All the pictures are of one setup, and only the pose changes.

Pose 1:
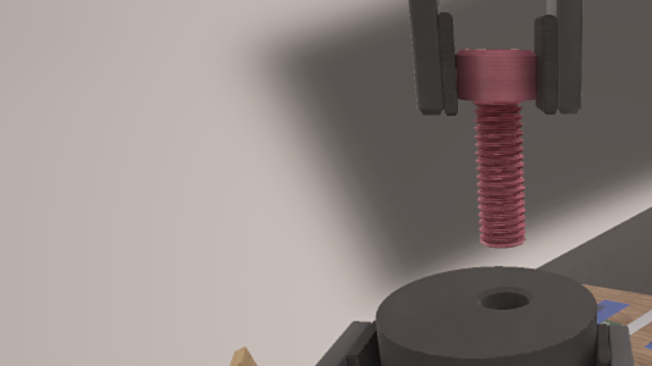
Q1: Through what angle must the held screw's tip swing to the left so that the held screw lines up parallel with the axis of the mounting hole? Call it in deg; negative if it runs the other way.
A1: 0
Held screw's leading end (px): (502, 241)
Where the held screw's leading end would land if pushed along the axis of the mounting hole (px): (505, 297)

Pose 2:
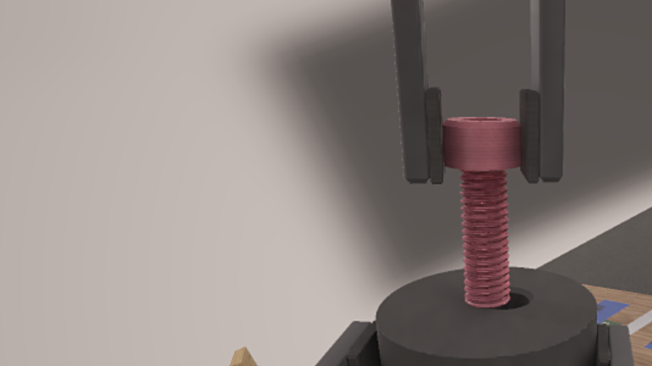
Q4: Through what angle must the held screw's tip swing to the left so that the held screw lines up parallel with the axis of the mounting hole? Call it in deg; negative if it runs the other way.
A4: -1
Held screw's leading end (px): (487, 300)
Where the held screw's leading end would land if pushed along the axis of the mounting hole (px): (487, 301)

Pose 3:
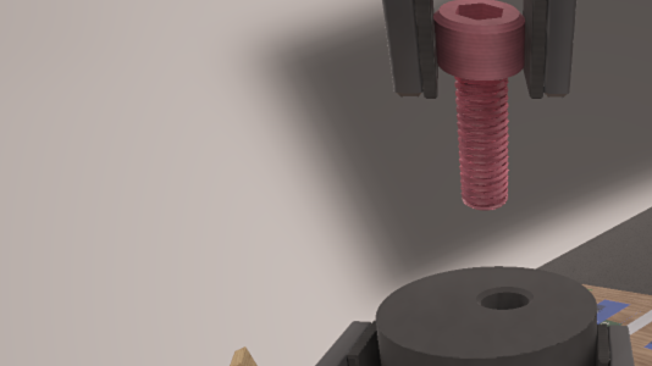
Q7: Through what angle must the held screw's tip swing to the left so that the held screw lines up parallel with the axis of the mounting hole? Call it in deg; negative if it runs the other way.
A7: -1
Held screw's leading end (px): (484, 198)
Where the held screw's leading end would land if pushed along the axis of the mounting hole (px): (489, 291)

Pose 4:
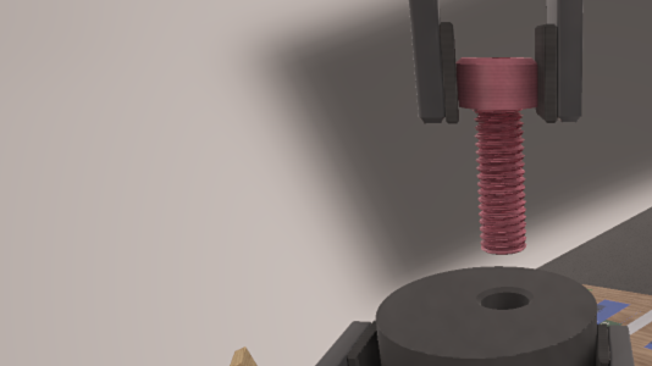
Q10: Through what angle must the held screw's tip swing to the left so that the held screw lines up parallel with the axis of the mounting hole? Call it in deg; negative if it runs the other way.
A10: 0
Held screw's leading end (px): (503, 247)
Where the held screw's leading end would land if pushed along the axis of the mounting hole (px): (505, 297)

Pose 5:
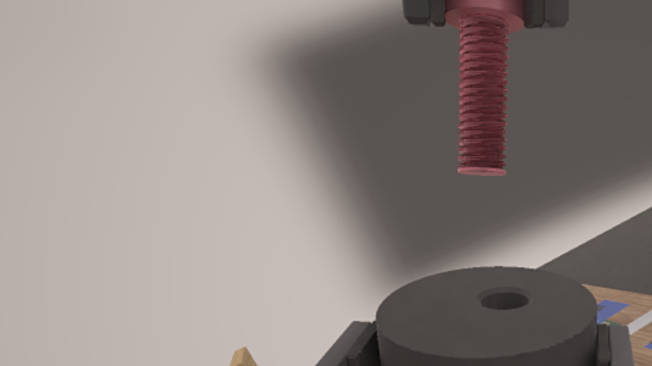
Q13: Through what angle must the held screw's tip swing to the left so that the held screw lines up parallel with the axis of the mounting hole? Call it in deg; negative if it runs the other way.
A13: -3
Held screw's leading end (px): (482, 173)
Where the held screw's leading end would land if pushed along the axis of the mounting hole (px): (488, 302)

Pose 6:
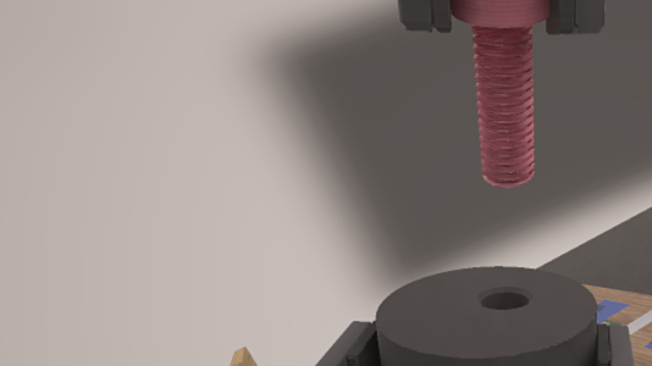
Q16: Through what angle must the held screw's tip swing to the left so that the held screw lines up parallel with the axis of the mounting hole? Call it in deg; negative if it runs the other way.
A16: 1
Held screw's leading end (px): (508, 174)
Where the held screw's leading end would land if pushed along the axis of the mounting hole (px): (512, 315)

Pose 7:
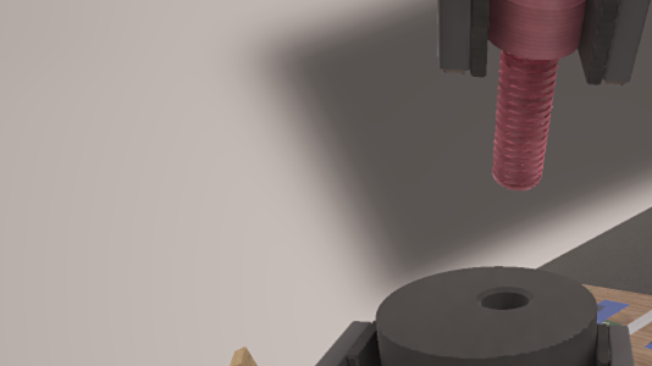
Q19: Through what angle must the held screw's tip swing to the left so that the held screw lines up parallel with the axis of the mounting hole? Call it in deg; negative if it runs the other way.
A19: -6
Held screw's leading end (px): (516, 175)
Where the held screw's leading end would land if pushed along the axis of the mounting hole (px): (520, 304)
